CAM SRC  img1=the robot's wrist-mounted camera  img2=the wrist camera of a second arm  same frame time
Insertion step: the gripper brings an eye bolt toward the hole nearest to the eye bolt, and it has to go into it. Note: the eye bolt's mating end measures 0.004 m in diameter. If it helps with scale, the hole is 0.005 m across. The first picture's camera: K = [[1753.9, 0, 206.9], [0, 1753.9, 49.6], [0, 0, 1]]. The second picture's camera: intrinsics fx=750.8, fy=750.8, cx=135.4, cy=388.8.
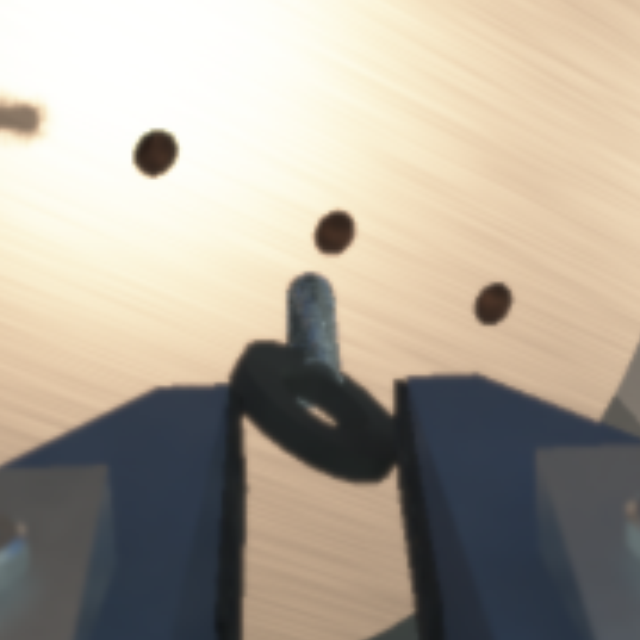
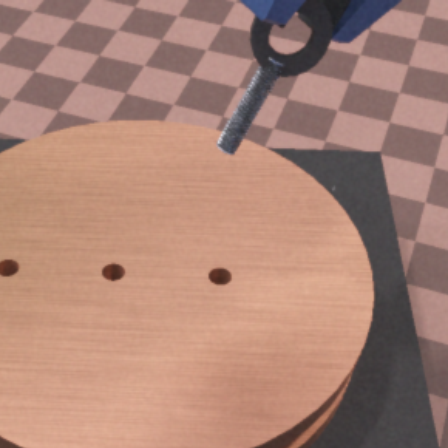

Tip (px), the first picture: [310, 293]
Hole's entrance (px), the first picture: [155, 153]
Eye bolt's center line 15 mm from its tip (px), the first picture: [314, 371]
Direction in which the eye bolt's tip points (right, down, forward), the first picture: [0.04, -0.24, 0.97]
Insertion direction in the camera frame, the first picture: [-0.42, -0.23, 0.88]
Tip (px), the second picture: [225, 149]
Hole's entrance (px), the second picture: [220, 276]
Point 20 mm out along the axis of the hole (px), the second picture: [229, 203]
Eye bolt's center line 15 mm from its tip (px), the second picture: [269, 71]
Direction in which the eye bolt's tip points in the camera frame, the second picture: [-0.41, 0.66, 0.63]
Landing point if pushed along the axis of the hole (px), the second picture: [211, 267]
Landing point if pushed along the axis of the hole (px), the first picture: [160, 182]
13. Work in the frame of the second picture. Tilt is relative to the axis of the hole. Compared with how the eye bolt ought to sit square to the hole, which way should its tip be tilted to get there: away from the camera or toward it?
Away from the camera
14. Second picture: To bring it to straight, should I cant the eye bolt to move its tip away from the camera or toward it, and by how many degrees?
Tip away from the camera, 15.8°
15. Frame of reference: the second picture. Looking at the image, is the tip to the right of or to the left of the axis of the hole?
Left
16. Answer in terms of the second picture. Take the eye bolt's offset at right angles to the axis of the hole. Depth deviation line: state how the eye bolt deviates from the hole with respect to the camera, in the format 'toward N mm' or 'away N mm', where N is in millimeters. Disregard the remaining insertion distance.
away 2.2 mm
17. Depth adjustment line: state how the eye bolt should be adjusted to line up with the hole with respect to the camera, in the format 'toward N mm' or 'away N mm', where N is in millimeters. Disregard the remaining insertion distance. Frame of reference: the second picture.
toward 2.2 mm
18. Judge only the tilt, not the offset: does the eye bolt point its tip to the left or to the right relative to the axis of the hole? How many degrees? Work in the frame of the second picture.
22.3° left
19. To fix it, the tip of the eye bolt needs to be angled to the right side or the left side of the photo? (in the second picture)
It needs to be angled to the right side.
